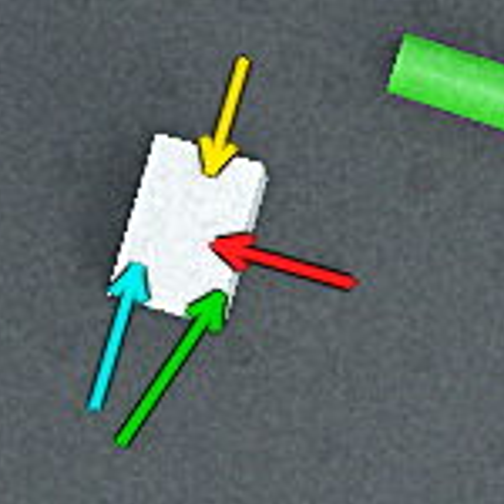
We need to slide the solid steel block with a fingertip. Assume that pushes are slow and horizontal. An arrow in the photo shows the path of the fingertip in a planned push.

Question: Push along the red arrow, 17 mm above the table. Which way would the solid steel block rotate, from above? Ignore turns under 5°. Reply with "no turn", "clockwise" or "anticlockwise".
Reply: no turn
